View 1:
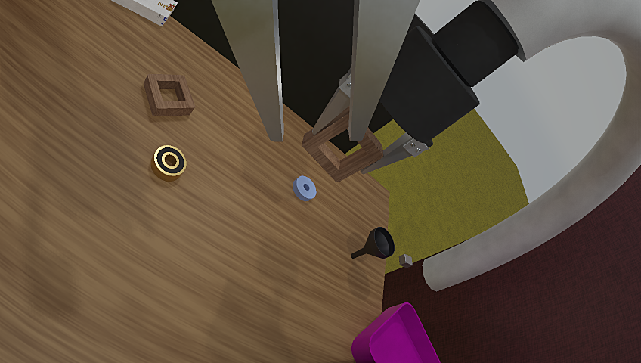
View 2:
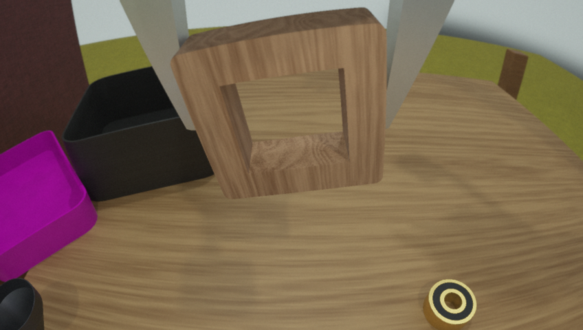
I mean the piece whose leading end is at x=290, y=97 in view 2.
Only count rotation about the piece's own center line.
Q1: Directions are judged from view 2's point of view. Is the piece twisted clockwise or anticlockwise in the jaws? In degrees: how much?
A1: Anticlockwise, 9°

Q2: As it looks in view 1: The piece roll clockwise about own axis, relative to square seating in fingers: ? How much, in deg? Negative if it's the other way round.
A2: +9

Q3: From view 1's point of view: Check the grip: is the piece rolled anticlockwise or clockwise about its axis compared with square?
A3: Clockwise
